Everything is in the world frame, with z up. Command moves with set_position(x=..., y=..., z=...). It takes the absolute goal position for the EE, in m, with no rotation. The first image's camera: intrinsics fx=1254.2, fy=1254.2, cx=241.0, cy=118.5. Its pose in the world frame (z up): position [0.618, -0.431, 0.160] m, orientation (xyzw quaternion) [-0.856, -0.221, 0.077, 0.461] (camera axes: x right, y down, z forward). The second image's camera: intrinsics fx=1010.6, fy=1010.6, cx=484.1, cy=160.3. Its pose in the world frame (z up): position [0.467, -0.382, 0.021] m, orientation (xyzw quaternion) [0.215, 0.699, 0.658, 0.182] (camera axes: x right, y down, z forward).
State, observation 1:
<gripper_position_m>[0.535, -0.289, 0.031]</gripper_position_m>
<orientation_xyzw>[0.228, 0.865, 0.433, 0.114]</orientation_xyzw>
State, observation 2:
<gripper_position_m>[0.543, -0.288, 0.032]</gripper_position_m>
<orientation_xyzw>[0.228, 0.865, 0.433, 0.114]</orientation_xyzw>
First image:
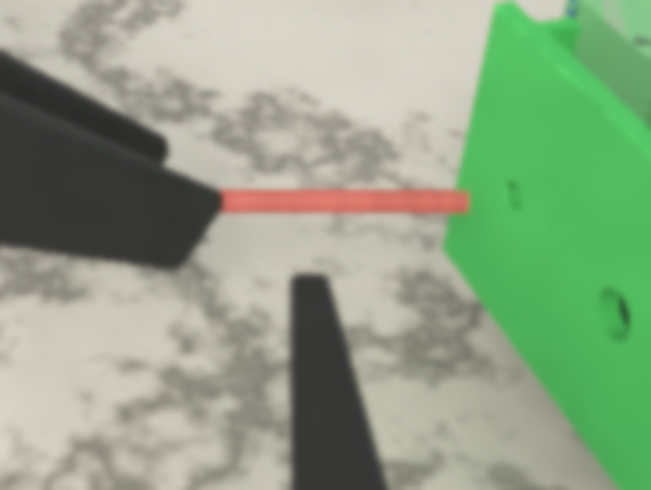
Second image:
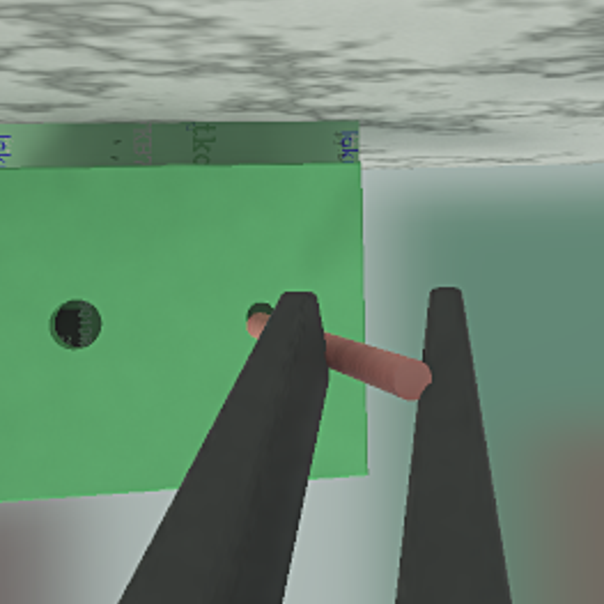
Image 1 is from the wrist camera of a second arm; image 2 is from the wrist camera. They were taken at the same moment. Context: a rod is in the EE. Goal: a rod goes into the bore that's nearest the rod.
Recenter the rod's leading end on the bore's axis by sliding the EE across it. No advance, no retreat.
set_position(x=0.543, y=-0.288, z=0.031)
